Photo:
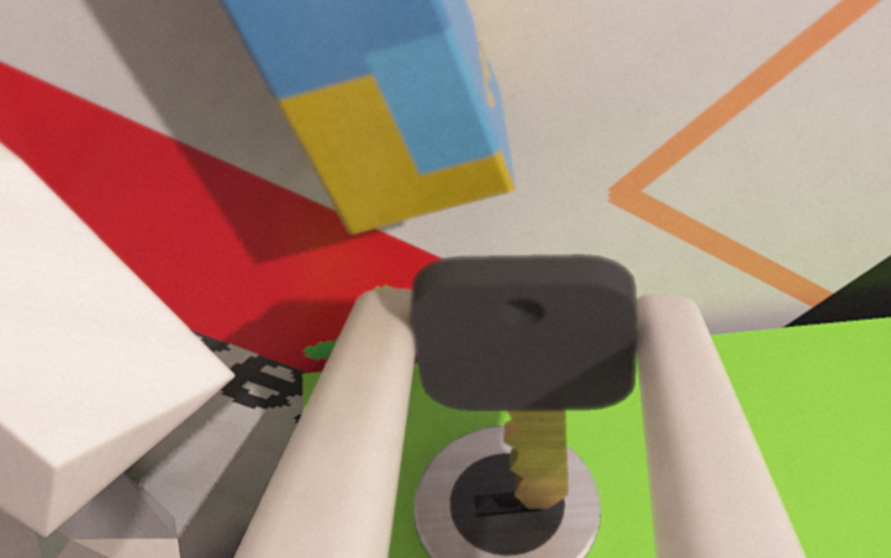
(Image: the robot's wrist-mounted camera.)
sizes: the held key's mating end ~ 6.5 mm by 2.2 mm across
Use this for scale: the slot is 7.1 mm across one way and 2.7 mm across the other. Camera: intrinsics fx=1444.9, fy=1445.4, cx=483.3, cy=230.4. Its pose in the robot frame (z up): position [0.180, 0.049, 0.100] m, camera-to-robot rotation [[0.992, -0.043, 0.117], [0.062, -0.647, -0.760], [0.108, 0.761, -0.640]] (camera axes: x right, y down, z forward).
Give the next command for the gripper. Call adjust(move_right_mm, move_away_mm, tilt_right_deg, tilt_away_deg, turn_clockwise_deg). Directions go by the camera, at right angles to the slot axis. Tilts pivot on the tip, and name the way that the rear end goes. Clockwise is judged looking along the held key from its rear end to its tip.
adjust(-3.4, 0.6, 3, 1, -8)

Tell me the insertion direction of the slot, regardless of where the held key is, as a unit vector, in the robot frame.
[0.07, -1.00, 0.00]

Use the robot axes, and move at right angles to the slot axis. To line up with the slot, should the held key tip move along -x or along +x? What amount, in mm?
-x, 3.2 mm

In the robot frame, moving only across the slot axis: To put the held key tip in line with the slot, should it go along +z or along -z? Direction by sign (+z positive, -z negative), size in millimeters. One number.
-1.1

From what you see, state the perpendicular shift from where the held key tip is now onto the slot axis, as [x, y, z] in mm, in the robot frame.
[-3.2, -0.2, -1.1]

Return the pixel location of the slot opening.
[507, 503]

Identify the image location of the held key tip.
[538, 499]

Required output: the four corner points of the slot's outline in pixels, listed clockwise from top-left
[473, 495], [537, 489], [541, 511], [476, 517]

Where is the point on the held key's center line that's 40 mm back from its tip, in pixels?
[520, 270]

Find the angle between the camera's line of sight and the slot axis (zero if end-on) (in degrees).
29°

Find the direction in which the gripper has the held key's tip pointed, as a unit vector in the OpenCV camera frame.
[0.07, 0.63, 0.77]

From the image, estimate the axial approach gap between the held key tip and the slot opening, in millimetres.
2.0 mm

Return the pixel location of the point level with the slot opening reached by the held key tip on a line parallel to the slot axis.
[538, 509]

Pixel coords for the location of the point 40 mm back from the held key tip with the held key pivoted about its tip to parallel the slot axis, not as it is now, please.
[547, 266]
